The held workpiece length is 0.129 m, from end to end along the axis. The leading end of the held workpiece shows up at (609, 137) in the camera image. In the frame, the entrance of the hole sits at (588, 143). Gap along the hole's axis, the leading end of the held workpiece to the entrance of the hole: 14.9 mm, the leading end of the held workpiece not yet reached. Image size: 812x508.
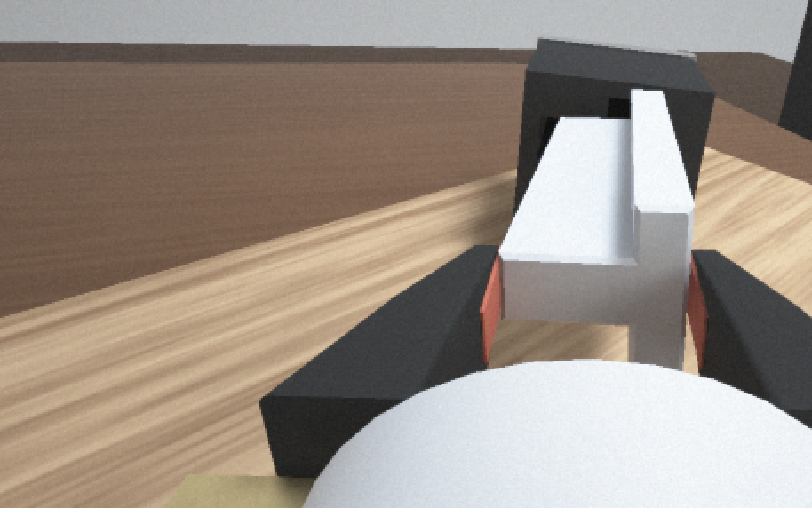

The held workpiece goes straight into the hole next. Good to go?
Not yet. Tilt the held workpiece's tail end 3° to the right and 4° further from the camera, pivoting on its tip. Roll it 6° clockwise, as seen from its tail end. Move the held workpiece 9.2 mm to the left and 8.0 mm further from the camera. Then push it straight in.
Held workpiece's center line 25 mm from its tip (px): (608, 154)
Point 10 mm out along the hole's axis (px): (587, 151)
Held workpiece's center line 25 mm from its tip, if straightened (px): (610, 159)
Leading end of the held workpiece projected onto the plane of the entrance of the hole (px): (609, 126)
